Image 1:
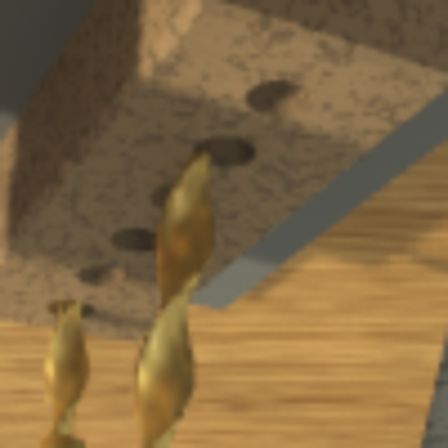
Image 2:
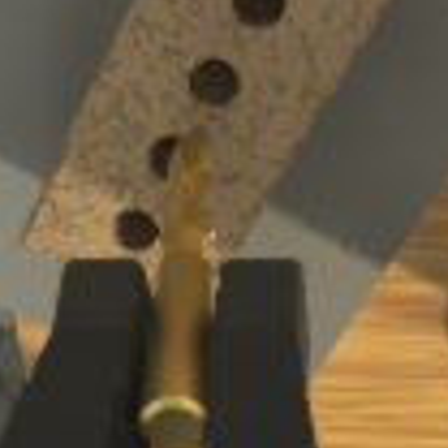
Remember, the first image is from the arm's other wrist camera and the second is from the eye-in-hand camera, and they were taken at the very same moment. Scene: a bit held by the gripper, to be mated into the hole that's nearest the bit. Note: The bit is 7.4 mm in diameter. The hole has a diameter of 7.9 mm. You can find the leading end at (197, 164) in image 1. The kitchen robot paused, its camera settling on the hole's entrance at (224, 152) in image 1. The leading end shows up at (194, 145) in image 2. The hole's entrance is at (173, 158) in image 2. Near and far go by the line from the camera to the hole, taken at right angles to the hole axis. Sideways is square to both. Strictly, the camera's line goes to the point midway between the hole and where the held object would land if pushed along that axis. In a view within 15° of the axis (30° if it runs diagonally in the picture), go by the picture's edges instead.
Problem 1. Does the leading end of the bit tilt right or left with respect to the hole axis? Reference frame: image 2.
left
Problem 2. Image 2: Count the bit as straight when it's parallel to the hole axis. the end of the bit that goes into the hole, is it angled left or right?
left
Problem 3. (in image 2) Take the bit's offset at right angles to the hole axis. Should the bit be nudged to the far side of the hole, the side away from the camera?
Yes
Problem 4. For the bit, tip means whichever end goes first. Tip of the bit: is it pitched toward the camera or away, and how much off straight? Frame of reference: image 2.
Away, 3°
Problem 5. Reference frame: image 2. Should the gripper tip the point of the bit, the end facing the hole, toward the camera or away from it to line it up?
Toward the camera
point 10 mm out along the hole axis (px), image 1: (222, 223)
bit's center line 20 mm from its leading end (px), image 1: (174, 309)
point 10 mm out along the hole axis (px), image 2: (163, 187)
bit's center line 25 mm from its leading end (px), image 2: (188, 218)
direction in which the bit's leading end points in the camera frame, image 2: [-0.12, -0.49, 0.86]
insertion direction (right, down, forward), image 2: [-0.02, -0.51, 0.86]
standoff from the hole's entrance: 0.4 mm
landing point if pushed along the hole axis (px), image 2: (194, 144)
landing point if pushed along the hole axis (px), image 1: (197, 162)
